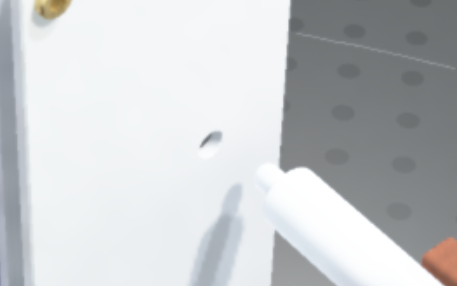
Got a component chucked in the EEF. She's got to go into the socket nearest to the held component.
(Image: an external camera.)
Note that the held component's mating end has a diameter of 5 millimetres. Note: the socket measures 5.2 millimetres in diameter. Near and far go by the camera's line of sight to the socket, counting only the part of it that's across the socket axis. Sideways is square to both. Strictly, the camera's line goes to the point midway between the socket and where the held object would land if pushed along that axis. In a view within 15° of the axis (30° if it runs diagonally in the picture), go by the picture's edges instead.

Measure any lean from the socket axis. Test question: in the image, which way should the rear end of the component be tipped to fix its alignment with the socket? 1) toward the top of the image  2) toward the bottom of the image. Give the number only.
1
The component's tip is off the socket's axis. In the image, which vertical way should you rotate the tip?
Down
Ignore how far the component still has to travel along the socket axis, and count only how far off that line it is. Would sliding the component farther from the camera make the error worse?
Yes
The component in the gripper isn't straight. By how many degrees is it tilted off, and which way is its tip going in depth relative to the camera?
2°, tip away from the camera
